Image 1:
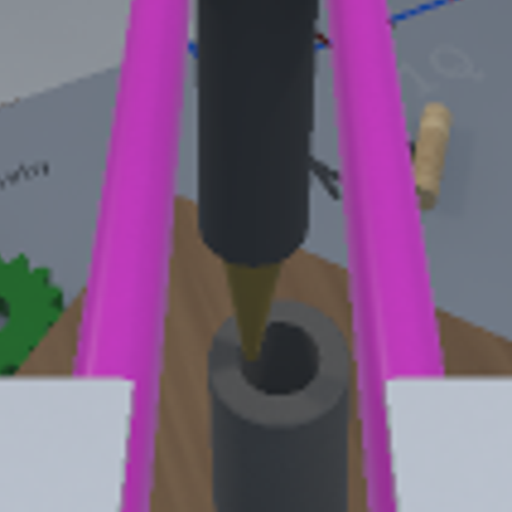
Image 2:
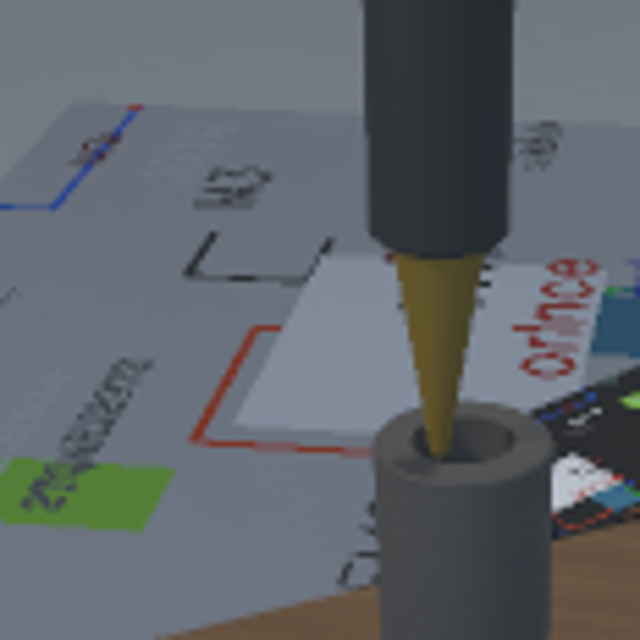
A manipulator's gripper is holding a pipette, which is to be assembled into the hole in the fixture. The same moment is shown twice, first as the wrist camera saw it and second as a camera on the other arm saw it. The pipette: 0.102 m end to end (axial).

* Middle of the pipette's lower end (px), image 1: (250, 355)
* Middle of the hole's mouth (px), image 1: (279, 357)
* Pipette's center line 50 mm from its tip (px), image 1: (255, 87)
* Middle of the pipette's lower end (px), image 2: (439, 451)
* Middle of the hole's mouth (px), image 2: (463, 439)
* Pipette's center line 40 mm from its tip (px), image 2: (438, 101)
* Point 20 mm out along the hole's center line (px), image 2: (461, 277)
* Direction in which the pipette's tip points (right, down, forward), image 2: [-0.01, 0.83, 0.56]
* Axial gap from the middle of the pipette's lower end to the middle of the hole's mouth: 0.2 mm
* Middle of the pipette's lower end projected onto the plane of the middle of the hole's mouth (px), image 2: (439, 452)
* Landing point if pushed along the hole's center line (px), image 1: (250, 355)
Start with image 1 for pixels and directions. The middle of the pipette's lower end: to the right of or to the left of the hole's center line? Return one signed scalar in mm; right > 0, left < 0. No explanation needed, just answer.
-4.1
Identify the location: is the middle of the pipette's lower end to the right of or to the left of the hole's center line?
Left
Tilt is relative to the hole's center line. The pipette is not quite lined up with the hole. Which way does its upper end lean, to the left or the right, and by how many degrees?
To the right, 2°
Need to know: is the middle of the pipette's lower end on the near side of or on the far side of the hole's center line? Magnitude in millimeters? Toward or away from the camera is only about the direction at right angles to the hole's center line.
Far side, 0.4 mm
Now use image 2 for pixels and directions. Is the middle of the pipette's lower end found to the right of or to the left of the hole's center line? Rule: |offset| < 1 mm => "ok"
Left
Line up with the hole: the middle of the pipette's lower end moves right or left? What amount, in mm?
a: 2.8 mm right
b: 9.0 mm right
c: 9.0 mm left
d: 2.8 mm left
a
